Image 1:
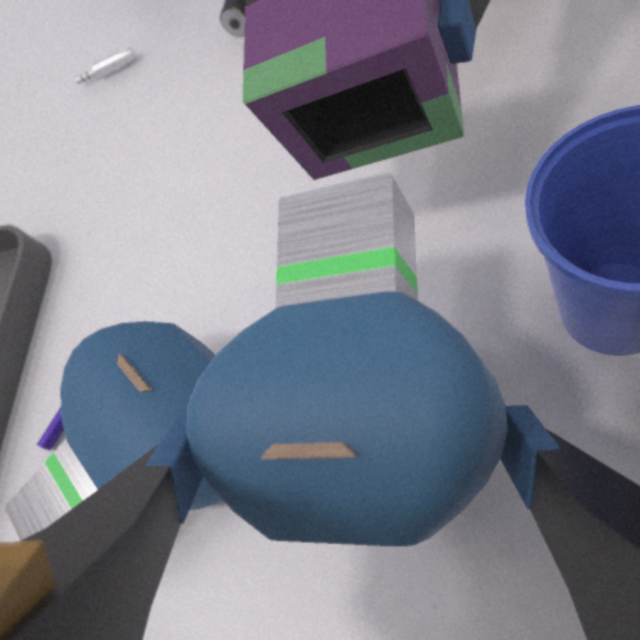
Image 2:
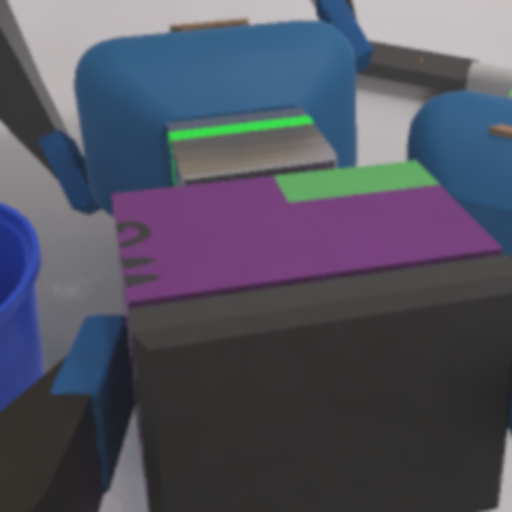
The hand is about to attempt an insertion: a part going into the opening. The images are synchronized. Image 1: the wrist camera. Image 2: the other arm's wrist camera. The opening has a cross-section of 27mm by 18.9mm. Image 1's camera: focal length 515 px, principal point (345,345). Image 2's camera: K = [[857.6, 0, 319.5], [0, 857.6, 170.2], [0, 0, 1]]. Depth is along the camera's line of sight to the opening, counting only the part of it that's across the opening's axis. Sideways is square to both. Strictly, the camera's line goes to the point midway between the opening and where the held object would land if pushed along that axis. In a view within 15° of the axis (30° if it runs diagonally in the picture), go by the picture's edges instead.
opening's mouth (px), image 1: (359,121)
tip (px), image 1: (348,202)
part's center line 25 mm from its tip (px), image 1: (349,310)
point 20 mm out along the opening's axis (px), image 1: (362,199)
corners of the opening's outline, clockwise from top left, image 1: (287,113), (403,72), (428,128), (325,160)
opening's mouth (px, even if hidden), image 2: (272,282)
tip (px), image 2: (264,215)
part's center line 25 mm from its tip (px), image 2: (239,158)
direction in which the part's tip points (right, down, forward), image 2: [0.25, 0.38, -0.89]
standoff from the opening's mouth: 2.0 cm
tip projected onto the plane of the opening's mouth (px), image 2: (295,276)
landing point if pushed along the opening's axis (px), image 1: (345,125)
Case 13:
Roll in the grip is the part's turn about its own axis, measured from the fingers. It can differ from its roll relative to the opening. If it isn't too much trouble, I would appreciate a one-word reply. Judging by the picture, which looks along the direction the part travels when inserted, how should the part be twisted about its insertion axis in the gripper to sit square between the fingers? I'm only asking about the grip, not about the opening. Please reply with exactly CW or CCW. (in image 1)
CW
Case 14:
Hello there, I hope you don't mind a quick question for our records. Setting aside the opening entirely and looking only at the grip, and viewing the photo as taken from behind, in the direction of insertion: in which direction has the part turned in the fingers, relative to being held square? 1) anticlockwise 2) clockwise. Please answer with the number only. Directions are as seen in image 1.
1
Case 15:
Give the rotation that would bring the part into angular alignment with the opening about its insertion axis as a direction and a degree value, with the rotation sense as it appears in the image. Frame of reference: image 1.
anticlockwise 2 deg
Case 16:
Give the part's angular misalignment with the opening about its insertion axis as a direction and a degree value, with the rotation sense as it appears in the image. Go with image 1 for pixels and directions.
clockwise 2 deg
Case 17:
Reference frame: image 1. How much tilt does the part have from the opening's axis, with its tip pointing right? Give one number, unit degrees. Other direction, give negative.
1
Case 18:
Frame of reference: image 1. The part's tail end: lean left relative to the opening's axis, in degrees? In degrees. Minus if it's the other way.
1
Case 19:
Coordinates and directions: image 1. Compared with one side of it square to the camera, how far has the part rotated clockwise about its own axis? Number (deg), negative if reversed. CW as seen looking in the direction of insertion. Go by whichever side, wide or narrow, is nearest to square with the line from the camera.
-22
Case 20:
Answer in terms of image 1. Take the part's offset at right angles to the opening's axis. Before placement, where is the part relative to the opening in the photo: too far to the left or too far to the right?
It's too far to the left.
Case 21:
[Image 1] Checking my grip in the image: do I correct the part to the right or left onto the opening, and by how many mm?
Right, 3 mm
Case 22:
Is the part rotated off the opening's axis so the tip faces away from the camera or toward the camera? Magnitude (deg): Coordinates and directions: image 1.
toward, 1°
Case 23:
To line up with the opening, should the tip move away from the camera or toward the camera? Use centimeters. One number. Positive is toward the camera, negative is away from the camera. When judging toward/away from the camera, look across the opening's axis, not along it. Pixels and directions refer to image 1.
0.1
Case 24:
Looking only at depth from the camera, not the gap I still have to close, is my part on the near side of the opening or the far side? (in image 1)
It's on the far side.
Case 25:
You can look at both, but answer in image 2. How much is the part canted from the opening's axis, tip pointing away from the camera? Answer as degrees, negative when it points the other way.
-1
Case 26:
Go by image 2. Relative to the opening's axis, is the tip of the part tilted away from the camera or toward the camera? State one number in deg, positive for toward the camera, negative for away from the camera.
1
